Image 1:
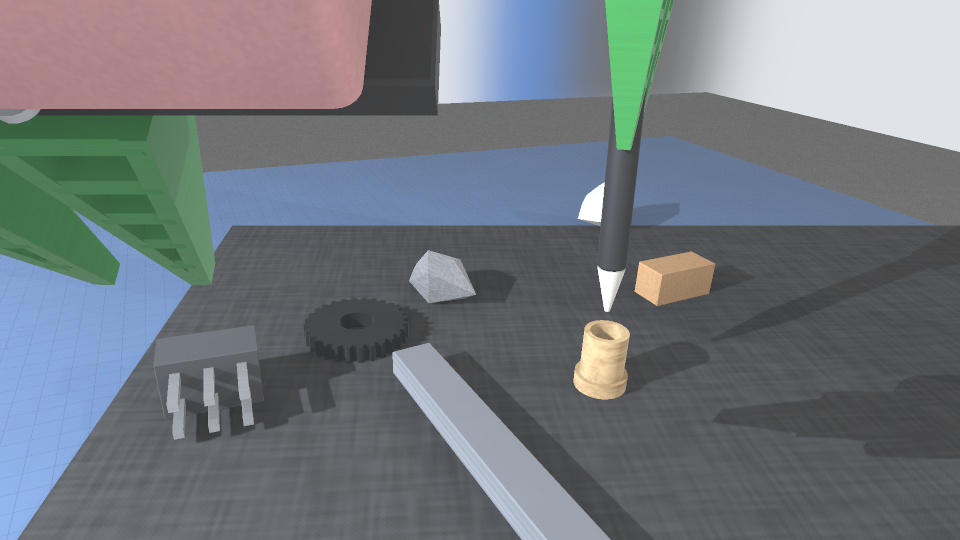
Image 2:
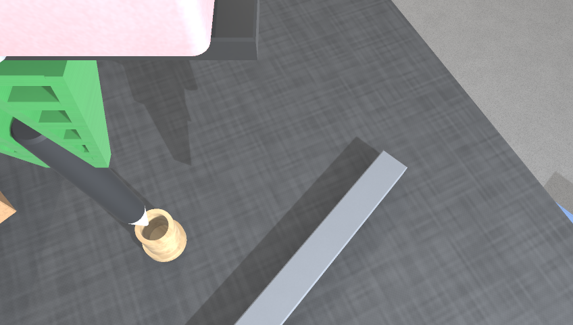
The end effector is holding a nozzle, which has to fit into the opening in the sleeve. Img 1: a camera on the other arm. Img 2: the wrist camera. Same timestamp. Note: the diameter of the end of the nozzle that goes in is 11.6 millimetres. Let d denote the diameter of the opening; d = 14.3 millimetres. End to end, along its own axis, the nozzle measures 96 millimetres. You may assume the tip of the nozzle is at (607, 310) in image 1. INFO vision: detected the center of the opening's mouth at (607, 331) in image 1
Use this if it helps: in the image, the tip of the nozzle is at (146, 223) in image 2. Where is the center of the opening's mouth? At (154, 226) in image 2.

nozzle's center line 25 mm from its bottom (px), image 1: (612, 255)
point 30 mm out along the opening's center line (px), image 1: (616, 267)
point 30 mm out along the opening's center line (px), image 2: (137, 205)
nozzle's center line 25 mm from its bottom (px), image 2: (127, 207)
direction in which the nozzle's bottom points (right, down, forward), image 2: [0.00, 0.42, 0.91]
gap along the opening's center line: 9.0 mm
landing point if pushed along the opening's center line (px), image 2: (150, 229)
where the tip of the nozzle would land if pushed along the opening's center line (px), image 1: (604, 328)
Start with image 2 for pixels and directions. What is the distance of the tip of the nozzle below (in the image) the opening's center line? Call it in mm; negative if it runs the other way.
1.4
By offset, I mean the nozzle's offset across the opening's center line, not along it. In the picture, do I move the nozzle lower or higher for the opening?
Move it higher in the picture.
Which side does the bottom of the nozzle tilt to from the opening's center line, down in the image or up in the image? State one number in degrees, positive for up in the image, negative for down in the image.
2
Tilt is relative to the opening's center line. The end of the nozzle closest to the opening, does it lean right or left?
It leans right.
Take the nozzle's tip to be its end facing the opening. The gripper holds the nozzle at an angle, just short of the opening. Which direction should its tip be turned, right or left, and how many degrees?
Left, 3 degrees
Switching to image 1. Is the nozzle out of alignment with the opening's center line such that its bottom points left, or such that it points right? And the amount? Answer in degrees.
2° right
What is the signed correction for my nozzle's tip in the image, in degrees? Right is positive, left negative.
-2°
